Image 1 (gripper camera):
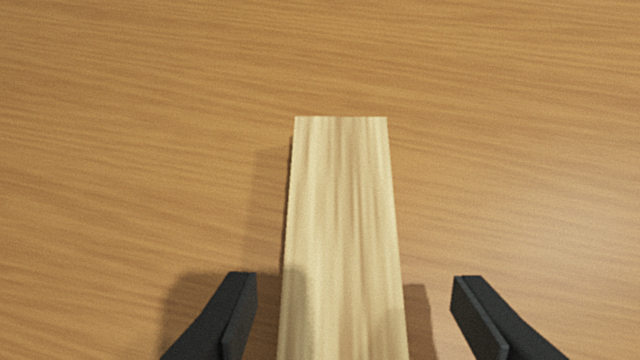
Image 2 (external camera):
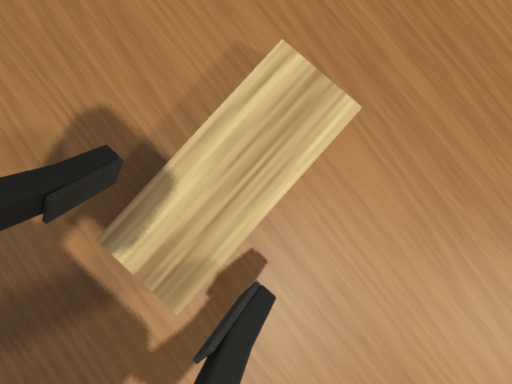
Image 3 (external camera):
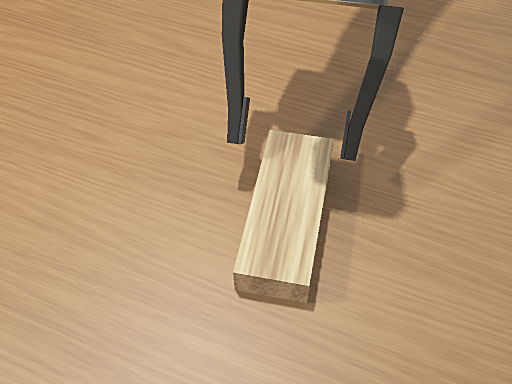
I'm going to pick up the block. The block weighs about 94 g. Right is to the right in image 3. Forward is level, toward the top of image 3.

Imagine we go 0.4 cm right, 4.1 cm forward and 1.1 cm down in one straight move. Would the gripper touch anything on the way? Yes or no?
No
